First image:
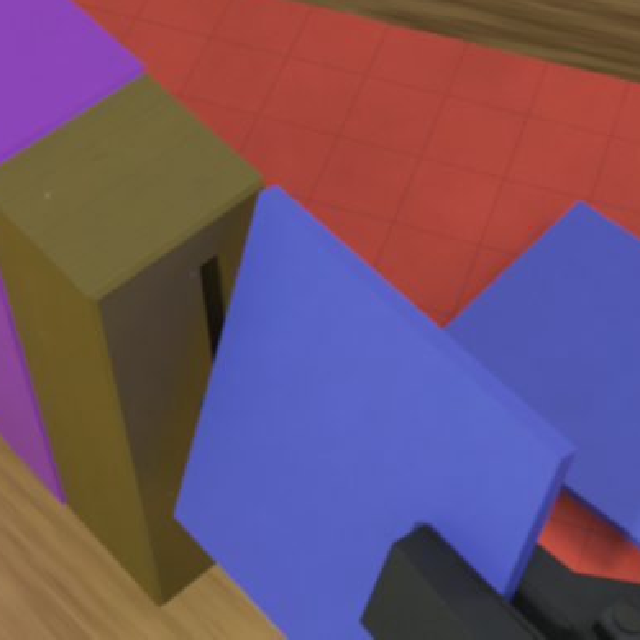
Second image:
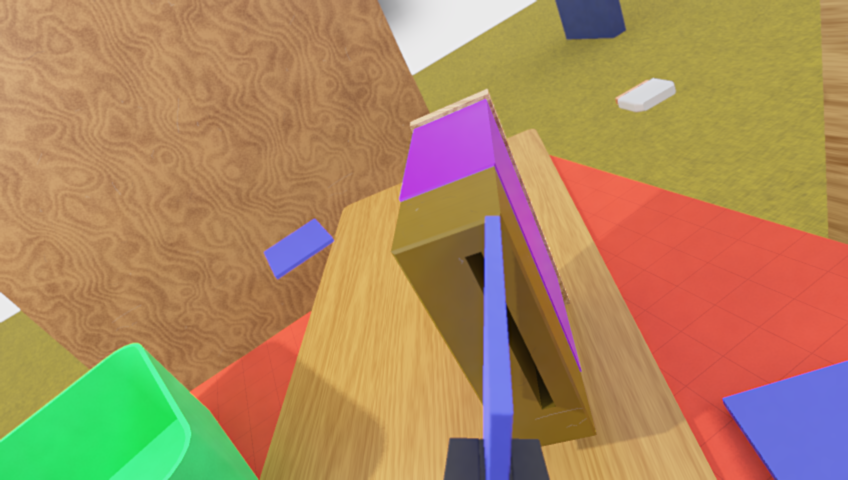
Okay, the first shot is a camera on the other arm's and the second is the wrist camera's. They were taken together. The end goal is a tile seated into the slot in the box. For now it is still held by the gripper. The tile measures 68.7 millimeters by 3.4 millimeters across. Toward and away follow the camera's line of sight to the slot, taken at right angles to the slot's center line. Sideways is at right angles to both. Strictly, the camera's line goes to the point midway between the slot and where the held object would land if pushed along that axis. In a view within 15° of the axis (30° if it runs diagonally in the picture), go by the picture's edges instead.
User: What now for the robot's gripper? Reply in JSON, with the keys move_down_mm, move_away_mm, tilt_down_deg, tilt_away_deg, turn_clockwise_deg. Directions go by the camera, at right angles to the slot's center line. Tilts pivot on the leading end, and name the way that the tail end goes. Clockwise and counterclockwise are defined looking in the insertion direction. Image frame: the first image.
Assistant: {"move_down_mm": 1.8, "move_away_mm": 14.2, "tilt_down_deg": 0, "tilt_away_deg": 3, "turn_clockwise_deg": -22}

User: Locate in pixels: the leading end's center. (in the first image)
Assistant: (221, 360)

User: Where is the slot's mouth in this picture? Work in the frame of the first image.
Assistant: (227, 383)

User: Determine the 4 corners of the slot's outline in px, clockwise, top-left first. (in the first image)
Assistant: (199, 266), (224, 248), (251, 479), (230, 495)

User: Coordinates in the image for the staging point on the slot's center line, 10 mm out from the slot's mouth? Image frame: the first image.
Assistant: (266, 421)

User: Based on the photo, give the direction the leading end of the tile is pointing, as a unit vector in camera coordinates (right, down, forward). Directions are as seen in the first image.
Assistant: [-0.65, -0.56, 0.51]

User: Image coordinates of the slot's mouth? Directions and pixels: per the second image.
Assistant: (515, 339)

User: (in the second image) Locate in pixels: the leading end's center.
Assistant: (490, 319)

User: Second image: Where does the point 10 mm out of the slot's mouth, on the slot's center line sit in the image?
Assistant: (518, 364)

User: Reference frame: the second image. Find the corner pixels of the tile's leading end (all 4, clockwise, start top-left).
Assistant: (485, 216), (499, 216), (493, 399), (483, 399)

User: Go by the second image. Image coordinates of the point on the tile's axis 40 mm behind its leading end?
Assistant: (493, 437)

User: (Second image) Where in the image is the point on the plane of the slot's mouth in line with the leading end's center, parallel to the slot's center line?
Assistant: (489, 310)

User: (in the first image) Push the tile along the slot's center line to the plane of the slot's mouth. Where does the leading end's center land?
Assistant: (207, 347)

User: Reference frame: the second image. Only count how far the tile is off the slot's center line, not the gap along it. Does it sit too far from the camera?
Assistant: No.

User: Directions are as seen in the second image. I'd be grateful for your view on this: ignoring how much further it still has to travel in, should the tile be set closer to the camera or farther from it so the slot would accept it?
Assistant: farther

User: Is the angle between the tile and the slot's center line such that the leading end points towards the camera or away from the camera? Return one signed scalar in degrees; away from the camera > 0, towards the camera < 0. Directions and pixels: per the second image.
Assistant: 2

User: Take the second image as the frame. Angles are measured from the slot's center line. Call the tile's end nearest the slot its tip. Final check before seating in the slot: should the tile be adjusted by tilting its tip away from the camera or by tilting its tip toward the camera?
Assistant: It should be adjusted by tilting its tip 2° toward the camera.
